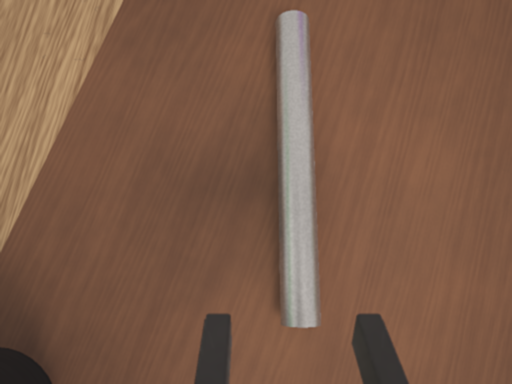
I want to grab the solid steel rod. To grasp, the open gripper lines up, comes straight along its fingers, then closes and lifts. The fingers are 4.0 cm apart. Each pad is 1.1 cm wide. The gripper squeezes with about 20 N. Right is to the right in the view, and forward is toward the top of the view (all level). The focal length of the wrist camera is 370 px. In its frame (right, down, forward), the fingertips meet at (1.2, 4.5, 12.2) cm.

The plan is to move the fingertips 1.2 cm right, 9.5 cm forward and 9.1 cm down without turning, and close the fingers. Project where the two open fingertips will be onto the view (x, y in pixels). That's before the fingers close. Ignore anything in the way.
(261, 147) and (325, 147)

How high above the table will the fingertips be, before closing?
1.0 cm

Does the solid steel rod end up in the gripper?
Yes.
